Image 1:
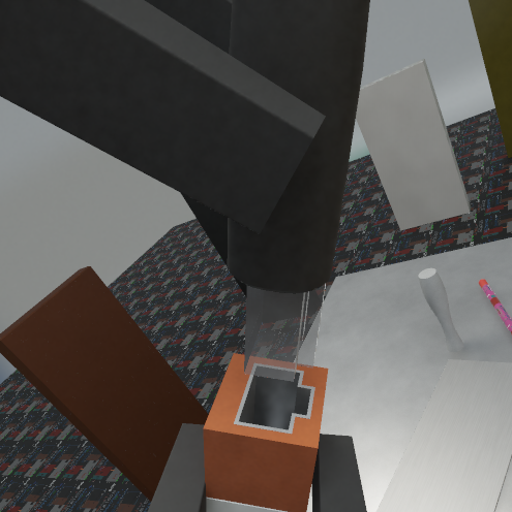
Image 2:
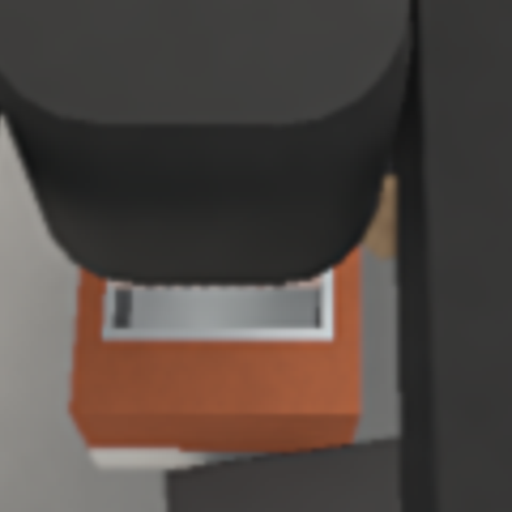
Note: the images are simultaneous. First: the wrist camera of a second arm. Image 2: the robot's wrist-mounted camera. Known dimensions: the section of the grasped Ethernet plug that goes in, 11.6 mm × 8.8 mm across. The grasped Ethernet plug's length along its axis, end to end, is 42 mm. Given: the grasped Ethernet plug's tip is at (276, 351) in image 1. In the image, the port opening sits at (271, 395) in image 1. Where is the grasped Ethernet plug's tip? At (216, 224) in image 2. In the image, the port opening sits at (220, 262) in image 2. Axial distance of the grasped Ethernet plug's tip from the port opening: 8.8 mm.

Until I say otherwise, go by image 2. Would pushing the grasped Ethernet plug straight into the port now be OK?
Yes. It's lined up and straight, so push it straight in.
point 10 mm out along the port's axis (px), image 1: (275, 344)
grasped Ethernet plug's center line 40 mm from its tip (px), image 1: (304, 21)
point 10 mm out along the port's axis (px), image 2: (217, 223)
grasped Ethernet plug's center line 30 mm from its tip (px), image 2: (203, 64)
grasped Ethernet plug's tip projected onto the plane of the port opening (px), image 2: (219, 259)
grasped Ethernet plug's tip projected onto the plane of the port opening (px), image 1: (272, 395)

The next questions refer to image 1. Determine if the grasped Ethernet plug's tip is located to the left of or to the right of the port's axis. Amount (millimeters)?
right, 0.2 mm
